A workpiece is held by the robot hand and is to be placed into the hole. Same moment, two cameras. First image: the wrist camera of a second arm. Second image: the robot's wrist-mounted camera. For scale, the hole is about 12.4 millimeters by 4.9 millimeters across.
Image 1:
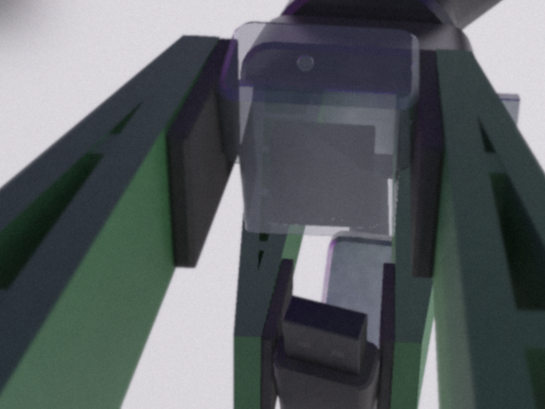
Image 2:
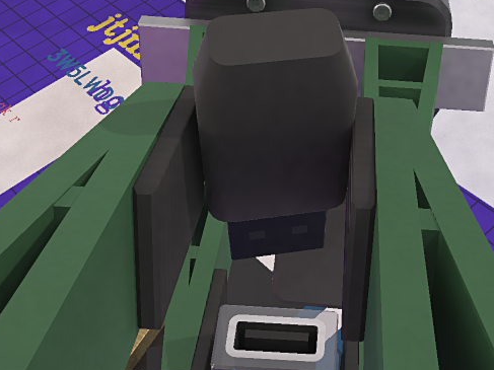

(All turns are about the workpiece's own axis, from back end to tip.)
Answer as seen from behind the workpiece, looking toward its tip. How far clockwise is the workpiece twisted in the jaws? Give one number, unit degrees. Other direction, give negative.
-13.3

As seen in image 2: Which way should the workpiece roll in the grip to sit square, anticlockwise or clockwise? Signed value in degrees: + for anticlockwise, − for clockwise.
-13.3

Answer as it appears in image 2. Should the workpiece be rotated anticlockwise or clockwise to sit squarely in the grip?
clockwise

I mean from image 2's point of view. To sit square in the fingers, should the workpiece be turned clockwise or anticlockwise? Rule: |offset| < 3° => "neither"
clockwise
